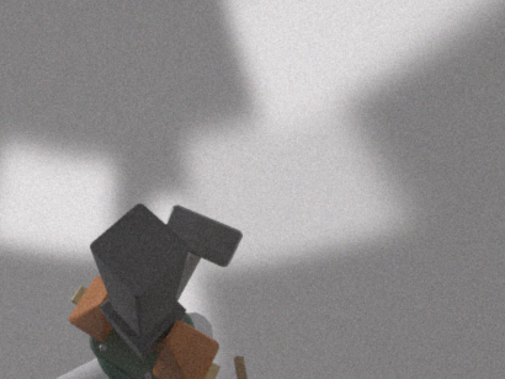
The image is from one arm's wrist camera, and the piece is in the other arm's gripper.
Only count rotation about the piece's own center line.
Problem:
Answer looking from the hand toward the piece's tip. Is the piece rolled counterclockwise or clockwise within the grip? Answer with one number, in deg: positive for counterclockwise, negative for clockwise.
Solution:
+17

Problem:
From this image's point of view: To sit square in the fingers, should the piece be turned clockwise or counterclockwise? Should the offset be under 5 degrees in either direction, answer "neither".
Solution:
counterclockwise
